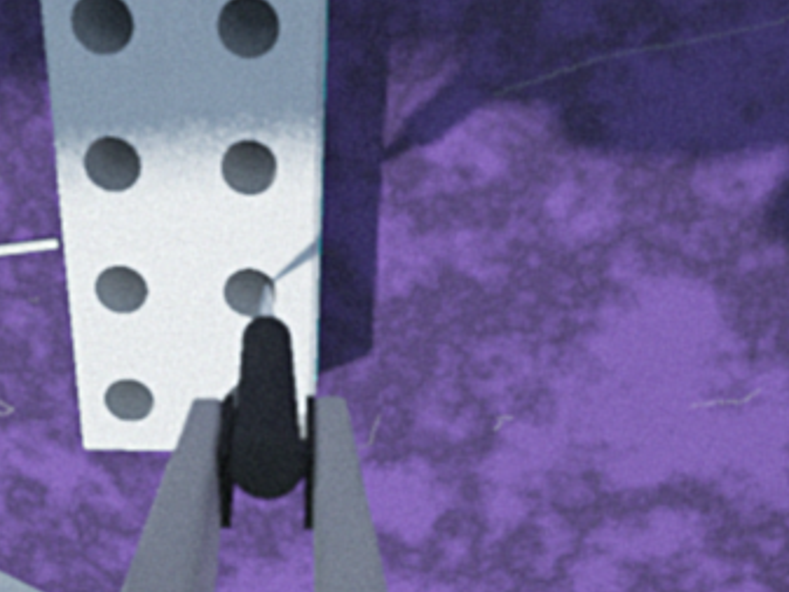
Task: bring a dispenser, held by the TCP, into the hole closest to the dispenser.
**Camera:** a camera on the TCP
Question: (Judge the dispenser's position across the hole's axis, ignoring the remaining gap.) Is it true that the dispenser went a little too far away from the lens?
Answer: No
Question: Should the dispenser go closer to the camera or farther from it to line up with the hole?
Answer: Farther
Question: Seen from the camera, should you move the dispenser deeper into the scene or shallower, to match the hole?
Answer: Deeper
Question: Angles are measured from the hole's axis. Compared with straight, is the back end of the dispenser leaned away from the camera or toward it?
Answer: Toward the camera
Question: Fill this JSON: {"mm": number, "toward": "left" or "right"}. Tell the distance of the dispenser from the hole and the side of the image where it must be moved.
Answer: {"mm": 3.8, "toward": "left"}
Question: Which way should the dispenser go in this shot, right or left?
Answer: It should go left.
